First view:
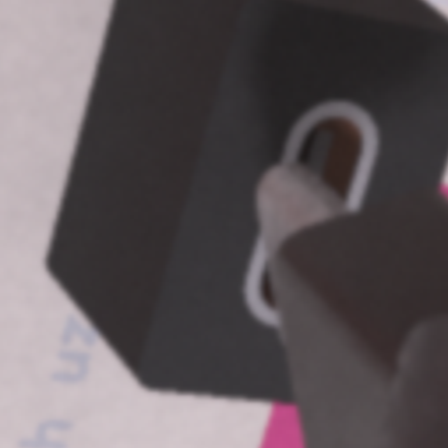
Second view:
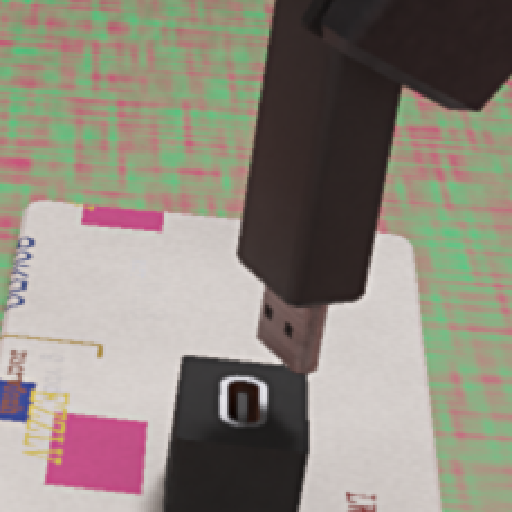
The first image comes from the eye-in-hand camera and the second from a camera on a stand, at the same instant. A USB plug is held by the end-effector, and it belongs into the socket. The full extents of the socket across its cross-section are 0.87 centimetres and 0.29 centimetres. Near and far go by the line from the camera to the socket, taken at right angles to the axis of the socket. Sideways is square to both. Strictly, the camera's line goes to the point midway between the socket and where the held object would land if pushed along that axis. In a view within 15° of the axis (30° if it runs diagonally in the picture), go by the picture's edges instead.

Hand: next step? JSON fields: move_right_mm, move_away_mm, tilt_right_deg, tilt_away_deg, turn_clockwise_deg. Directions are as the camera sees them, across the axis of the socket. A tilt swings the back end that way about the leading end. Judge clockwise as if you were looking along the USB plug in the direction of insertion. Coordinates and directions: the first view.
{"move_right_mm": 1.6, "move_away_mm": 2.4, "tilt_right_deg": 0, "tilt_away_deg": 0, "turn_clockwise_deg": 27}
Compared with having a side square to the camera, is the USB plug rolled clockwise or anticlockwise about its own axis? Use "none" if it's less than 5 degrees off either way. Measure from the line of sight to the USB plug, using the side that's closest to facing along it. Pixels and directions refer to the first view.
Clockwise
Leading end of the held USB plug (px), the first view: [295, 257]
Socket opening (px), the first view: [310, 215]
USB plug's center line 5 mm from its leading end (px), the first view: [350, 313]
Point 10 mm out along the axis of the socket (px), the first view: [419, 323]
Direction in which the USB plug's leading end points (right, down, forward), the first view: [-0.50, -0.54, 0.68]
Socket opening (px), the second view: [243, 401]
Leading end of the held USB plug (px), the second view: [286, 355]
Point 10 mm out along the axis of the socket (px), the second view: [260, 295]
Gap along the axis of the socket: 4.8 mm
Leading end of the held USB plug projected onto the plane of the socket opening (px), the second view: [277, 405]
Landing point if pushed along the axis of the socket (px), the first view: [246, 207]
